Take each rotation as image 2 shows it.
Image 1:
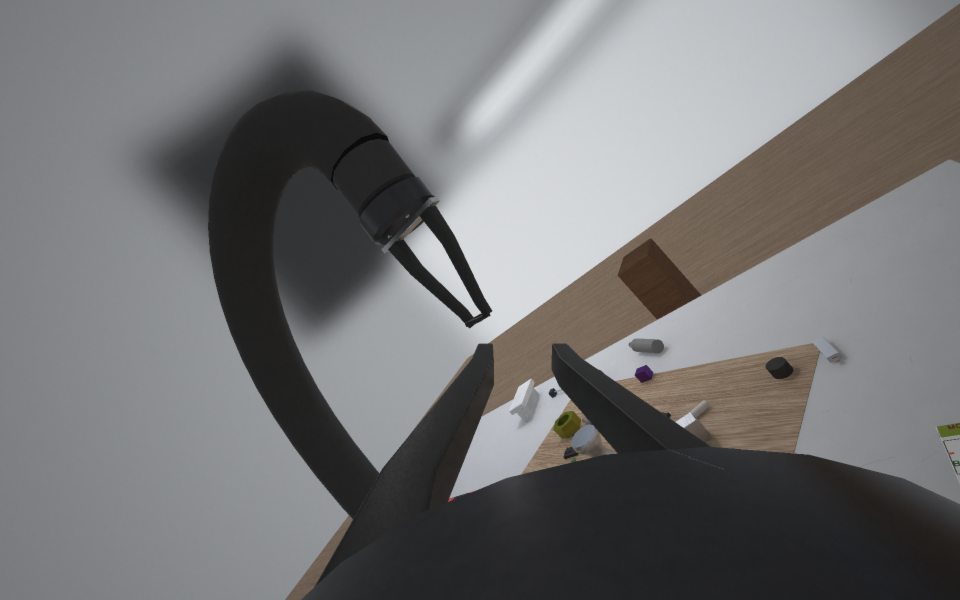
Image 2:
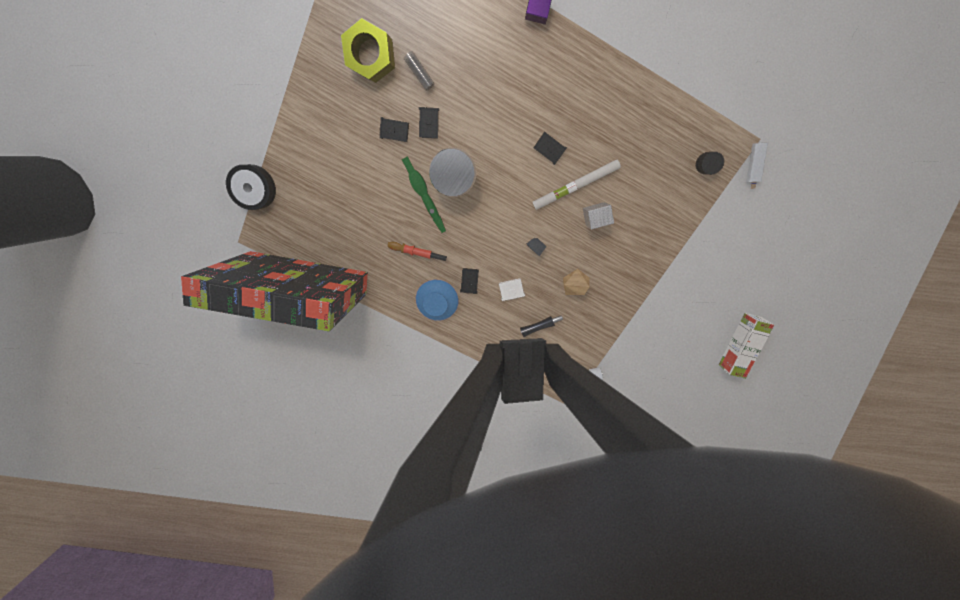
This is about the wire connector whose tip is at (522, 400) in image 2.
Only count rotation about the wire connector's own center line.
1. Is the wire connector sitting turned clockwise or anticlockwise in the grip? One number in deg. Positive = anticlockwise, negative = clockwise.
13.7
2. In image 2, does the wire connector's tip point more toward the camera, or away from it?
Away
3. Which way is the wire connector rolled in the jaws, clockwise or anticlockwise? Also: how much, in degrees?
Anticlockwise, 13.7°
